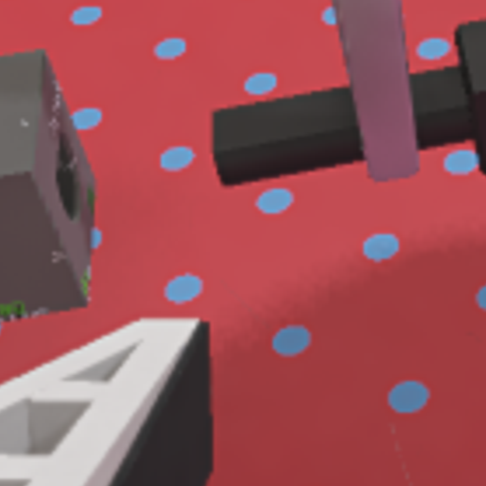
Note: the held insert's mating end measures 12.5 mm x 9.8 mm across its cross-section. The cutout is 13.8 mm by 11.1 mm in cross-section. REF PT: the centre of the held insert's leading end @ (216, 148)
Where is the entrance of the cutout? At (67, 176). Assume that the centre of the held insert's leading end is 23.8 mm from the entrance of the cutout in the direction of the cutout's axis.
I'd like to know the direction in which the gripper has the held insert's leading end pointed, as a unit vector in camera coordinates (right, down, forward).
[-0.98, 0.19, -0.06]

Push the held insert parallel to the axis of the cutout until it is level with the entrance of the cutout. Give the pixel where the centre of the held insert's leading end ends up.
(64, 175)

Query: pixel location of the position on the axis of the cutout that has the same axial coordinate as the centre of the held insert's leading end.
(218, 149)

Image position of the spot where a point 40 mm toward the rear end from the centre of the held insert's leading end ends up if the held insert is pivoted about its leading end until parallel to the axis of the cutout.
(469, 103)

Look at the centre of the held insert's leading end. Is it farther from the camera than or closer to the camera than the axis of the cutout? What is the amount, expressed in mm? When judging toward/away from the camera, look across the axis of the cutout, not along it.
Hard to tell from this view: probably between 11 mm closer and 0 mm. I'd look again from closer, or from another side.

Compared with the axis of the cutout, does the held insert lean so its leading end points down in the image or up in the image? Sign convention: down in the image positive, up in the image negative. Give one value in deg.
1
